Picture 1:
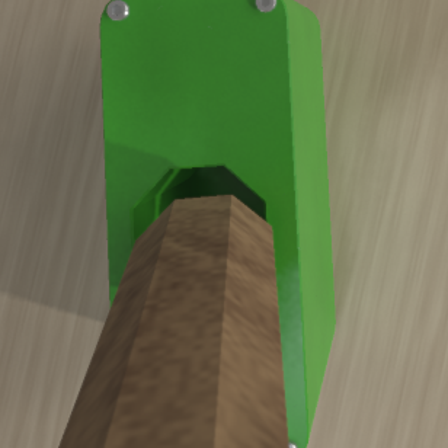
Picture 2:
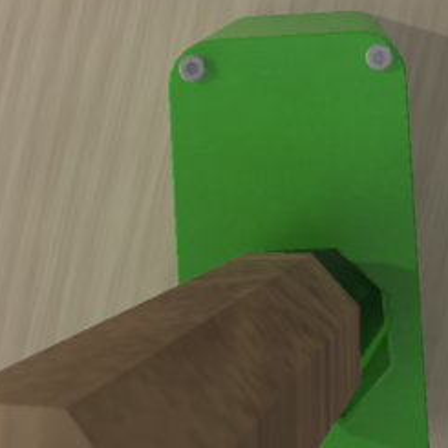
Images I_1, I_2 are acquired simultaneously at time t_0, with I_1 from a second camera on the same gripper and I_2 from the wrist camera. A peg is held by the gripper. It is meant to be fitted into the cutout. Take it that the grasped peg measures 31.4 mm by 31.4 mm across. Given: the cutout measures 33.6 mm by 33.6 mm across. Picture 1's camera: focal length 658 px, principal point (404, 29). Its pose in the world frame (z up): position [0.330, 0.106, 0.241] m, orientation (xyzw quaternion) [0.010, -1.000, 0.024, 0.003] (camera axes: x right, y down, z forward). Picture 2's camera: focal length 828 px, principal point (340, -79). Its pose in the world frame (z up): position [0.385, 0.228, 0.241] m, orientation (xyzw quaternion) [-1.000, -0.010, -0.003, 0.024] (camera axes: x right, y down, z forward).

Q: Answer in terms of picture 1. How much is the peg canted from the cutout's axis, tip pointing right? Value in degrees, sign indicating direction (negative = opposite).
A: -13

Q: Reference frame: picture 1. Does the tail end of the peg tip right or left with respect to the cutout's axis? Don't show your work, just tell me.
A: right

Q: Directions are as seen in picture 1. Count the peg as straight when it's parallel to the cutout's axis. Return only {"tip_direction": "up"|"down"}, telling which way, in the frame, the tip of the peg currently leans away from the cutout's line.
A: {"tip_direction": "up"}

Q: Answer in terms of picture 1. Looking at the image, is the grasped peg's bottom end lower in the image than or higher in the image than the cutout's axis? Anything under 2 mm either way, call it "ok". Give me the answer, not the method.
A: lower

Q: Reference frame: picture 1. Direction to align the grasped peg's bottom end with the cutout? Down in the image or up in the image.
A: up

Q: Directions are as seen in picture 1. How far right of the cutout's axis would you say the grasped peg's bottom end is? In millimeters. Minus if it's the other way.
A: +4.9

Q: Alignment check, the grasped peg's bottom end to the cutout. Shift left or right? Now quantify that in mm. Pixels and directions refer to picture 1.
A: left, 4.9 mm

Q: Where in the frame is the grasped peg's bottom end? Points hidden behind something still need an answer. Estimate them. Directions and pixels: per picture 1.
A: (206, 259)

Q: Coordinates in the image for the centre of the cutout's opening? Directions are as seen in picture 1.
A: (198, 233)

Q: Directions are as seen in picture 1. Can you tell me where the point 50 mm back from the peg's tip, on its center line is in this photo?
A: (187, 400)

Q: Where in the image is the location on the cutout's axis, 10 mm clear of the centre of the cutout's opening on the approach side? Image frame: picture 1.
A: (186, 244)

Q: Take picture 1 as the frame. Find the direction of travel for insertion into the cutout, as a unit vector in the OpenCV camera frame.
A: [-0.01, 0.05, 1.00]

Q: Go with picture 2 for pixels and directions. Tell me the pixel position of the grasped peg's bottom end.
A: (278, 340)

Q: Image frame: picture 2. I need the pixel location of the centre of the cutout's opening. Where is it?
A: (306, 336)

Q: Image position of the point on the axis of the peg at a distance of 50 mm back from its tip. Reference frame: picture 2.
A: (172, 436)

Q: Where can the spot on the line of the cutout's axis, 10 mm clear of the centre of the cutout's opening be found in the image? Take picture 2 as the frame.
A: (304, 360)

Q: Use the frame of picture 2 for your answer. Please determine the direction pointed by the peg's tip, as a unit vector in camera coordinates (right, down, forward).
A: [0.21, 0.23, 0.95]

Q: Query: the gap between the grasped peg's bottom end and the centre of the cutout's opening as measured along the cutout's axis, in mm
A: 9.7 mm

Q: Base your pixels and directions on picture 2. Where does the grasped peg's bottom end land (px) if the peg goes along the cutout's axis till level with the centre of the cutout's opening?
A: (282, 318)

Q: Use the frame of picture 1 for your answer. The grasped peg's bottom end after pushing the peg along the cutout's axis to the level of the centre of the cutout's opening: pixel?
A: (217, 247)

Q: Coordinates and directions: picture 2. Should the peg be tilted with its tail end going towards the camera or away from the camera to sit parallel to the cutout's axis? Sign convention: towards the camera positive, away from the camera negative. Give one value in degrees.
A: -9
